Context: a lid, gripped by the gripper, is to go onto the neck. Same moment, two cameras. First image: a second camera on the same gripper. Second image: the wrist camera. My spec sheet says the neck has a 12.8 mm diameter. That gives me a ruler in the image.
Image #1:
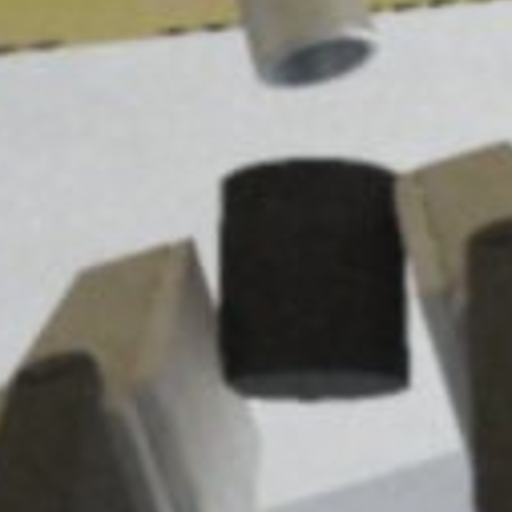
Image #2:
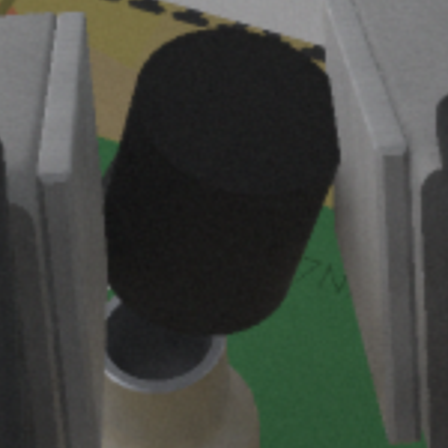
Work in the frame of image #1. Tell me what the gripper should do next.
Tilt the lid's tail end 14° to the right, pivoting on its leading end. Move the lid 4 mm to the right. Then push it straight on.
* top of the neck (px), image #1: (318, 62)
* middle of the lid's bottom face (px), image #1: (311, 182)
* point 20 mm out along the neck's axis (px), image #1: (373, 248)
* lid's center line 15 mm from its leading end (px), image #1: (313, 334)
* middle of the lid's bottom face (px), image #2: (194, 254)
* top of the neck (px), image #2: (158, 333)
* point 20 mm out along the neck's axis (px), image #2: (143, 204)
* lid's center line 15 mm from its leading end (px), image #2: (229, 148)
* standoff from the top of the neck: 12 mm
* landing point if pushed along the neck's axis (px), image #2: (200, 327)
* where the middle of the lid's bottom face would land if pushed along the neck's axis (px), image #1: (281, 75)
